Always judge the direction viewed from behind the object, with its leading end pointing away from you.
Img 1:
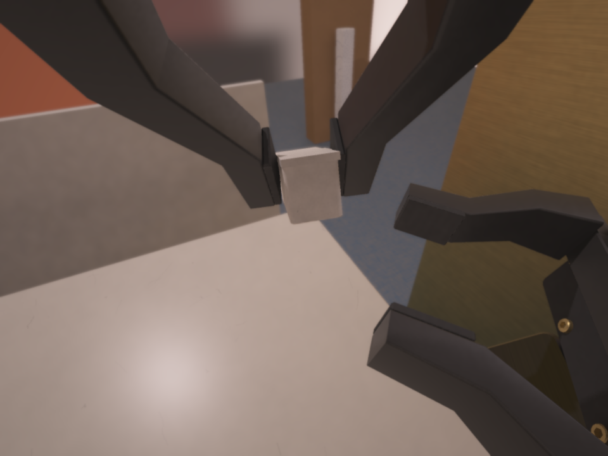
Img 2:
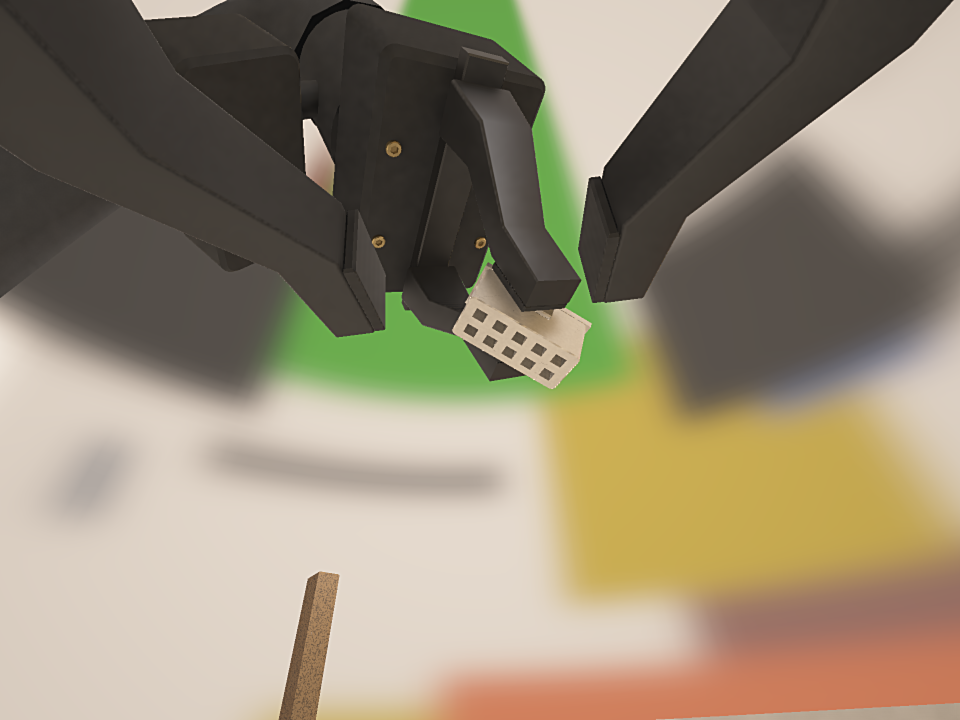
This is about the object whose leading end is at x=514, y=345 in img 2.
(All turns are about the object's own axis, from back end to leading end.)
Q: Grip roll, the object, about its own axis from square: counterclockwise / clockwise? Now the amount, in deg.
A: Counterclockwise, 7.5°
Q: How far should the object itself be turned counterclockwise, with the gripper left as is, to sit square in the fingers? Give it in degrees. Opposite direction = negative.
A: -7.5
